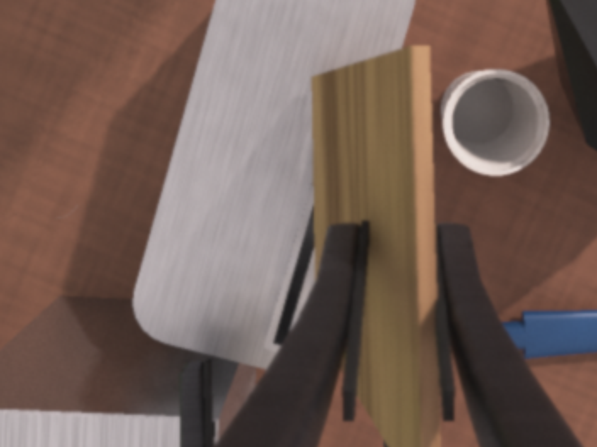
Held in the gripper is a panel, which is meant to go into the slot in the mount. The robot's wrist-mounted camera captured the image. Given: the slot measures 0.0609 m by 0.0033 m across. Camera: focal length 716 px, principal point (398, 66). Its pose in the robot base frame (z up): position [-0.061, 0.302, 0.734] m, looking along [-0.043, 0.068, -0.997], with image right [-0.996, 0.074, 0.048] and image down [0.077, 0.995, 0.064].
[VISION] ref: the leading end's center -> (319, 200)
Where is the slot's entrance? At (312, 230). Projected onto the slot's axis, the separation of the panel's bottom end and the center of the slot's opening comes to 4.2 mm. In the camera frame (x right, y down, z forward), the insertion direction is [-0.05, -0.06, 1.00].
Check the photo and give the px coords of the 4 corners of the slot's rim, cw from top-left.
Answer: (339, 112), (352, 115), (285, 346), (272, 343)
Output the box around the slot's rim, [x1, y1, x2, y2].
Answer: [272, 112, 352, 346]
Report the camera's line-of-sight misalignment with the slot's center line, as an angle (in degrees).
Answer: 17
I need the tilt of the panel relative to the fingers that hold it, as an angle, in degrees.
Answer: 23
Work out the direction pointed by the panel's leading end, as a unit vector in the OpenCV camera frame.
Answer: [-0.28, 0.07, 0.96]
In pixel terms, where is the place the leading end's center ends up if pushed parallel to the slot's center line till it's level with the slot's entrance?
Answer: (320, 196)
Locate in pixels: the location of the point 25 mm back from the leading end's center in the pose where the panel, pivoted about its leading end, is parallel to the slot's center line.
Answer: (311, 230)
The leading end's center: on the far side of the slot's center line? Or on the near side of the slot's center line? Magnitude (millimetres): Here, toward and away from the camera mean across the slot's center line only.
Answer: 8.9 mm to the near side
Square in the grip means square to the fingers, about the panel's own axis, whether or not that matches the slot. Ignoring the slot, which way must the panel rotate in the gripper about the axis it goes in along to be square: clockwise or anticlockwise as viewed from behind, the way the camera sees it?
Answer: clockwise
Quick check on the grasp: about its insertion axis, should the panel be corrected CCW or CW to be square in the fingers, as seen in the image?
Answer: CW
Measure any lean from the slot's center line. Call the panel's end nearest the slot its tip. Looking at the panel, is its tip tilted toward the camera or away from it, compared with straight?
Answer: away
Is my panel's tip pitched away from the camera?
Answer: Yes.
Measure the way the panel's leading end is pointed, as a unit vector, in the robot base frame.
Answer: [0.25, 0.11, -0.96]
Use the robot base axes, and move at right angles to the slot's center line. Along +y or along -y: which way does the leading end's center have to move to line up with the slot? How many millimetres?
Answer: 8.5 mm +y
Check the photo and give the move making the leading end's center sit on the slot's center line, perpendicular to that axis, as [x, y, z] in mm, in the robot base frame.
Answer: [2.6, 8.5, 0.0]
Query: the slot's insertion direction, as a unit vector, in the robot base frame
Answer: [0.00, 0.00, -1.00]
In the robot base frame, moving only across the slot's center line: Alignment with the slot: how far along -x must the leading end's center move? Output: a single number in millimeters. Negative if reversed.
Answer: -2.6
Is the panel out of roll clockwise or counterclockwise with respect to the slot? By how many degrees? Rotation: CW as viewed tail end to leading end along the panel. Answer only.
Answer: 17° counterclockwise
